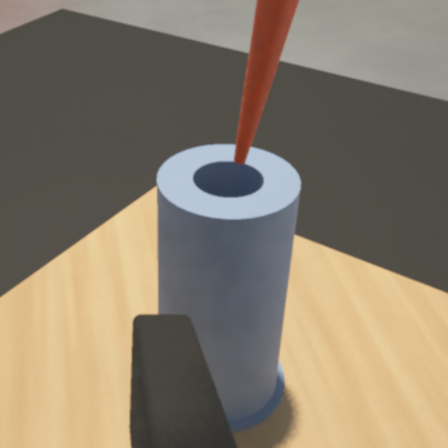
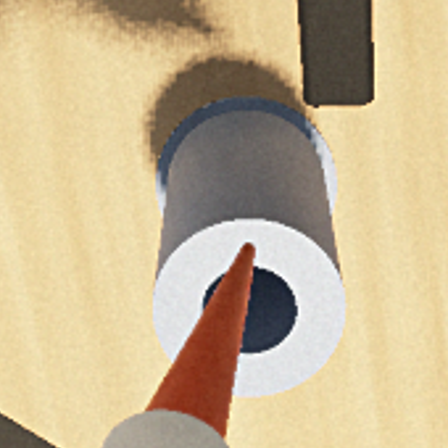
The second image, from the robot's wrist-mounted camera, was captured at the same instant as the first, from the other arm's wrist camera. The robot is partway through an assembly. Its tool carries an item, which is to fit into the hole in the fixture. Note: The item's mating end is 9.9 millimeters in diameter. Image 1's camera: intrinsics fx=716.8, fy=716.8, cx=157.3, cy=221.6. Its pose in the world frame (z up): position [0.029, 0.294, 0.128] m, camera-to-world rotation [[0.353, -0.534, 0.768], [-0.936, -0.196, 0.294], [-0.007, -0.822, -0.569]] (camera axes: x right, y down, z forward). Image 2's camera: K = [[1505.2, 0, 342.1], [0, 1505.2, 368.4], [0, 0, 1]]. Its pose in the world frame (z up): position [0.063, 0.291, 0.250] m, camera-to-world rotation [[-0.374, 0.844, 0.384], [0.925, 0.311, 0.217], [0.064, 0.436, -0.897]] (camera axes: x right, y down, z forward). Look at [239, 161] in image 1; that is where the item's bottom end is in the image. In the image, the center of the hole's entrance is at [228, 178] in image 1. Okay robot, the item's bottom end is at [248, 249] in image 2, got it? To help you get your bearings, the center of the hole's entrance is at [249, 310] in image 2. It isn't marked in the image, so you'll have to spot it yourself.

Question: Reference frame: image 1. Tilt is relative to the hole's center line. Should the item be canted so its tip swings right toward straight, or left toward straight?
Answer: Right
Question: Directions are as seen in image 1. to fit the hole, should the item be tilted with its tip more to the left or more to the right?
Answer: right
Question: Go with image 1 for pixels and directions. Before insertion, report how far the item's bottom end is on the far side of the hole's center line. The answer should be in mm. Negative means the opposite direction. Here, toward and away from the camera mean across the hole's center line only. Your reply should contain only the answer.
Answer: -14
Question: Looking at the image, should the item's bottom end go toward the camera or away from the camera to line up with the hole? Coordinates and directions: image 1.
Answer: away
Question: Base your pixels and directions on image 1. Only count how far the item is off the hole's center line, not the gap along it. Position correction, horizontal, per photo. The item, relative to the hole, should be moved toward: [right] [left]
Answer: Left
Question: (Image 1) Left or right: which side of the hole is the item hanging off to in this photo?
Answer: right
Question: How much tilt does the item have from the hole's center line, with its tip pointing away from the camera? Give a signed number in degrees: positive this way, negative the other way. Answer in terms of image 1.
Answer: -4
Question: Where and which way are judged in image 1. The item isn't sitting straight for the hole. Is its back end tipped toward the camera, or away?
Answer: Away
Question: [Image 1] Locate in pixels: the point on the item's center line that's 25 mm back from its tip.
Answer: [275, 9]
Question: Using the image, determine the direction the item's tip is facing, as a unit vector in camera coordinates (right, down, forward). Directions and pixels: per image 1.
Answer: [-0.15, 0.84, 0.52]
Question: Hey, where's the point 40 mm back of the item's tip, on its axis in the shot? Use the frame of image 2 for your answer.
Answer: [191, 405]
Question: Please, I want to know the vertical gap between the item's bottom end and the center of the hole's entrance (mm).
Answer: 12 mm
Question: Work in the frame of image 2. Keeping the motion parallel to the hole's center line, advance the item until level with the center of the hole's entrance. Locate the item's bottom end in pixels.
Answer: [248, 218]
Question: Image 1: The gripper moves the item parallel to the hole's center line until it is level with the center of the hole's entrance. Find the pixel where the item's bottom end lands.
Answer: [235, 219]
